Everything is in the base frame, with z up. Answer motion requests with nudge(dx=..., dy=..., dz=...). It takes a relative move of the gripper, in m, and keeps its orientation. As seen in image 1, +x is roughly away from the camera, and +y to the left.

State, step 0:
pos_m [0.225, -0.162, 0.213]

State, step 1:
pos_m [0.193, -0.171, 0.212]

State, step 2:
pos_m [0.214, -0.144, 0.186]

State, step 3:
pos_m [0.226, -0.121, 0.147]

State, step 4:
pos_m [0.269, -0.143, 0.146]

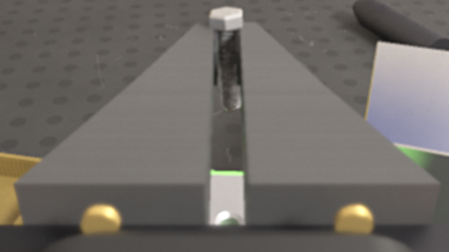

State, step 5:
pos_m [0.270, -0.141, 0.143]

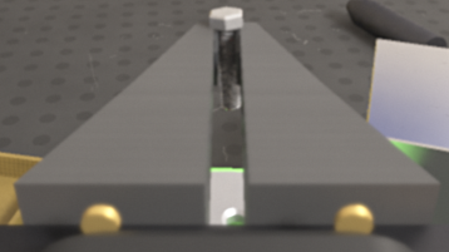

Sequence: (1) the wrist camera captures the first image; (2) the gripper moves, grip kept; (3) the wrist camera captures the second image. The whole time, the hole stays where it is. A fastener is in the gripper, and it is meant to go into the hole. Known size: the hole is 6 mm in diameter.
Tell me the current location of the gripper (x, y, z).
[0.270, -0.141, 0.143]
